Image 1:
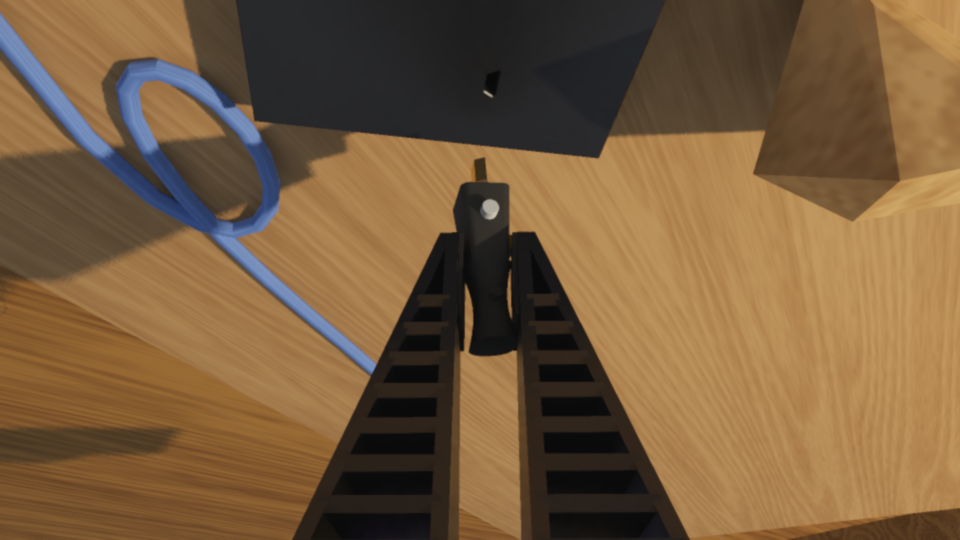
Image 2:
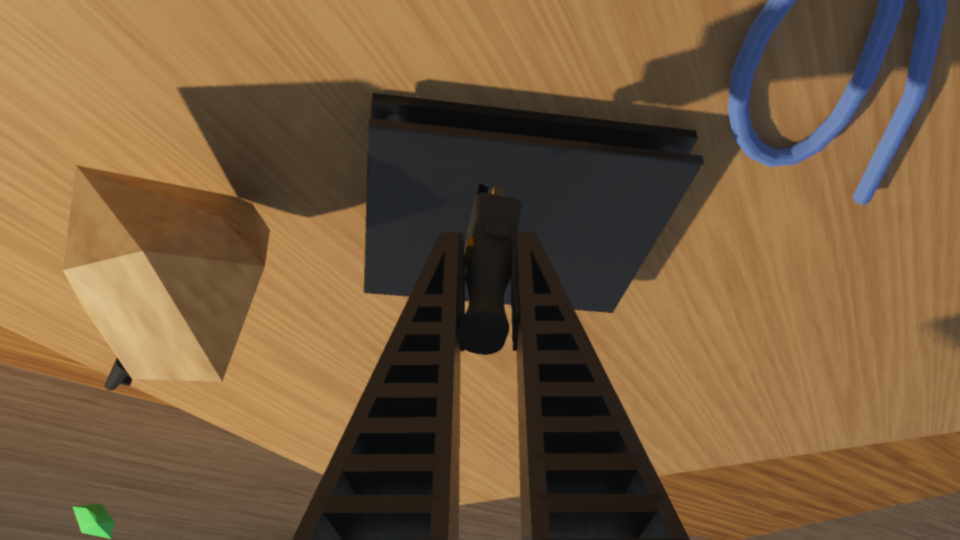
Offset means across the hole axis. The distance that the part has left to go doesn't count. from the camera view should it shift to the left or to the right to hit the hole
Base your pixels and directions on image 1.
to the right
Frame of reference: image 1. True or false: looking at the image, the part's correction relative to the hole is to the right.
True
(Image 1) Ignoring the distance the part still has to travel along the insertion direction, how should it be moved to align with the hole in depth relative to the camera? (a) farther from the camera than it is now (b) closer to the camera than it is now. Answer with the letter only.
b
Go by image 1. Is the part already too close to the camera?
No
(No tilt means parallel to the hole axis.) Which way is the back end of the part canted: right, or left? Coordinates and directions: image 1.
It's canted right.
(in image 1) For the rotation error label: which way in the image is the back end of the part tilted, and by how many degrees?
Right, 4°
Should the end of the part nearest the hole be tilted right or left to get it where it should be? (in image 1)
right
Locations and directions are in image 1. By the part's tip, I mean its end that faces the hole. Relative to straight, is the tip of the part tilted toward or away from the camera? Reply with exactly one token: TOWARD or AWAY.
TOWARD
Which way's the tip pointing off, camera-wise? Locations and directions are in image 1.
Toward the camera.
